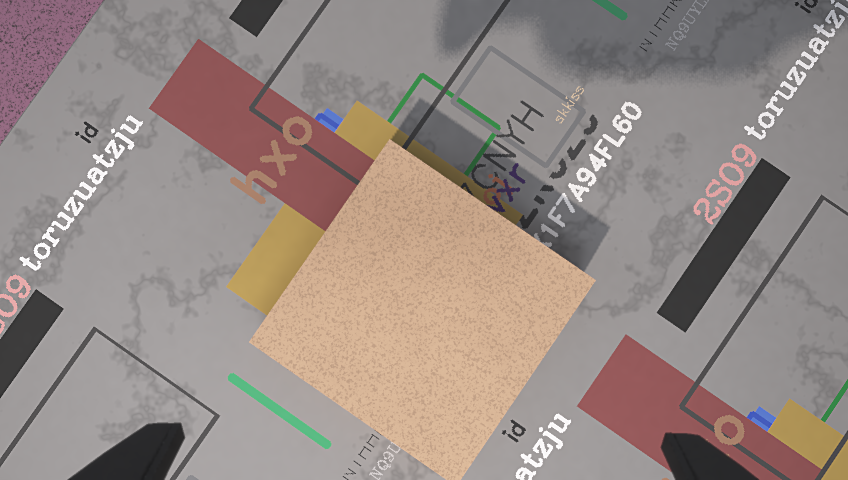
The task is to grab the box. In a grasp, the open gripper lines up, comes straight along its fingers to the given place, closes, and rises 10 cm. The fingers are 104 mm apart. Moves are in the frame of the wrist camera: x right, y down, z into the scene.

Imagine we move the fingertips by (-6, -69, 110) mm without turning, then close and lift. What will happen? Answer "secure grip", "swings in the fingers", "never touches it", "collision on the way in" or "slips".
slips

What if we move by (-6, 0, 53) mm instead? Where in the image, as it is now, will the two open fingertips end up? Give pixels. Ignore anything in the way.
(237, 371) and (570, 378)

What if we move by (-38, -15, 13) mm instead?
(50, 348) and (480, 356)

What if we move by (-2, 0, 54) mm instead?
(251, 370) and (580, 377)

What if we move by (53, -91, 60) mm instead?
(426, 87) and (744, 93)

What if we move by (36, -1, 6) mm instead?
(351, 413) and (805, 423)

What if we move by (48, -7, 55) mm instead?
(408, 348) and (737, 354)

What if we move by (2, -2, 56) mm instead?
(264, 363) and (591, 369)

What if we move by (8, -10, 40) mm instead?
(271, 346) and (629, 353)
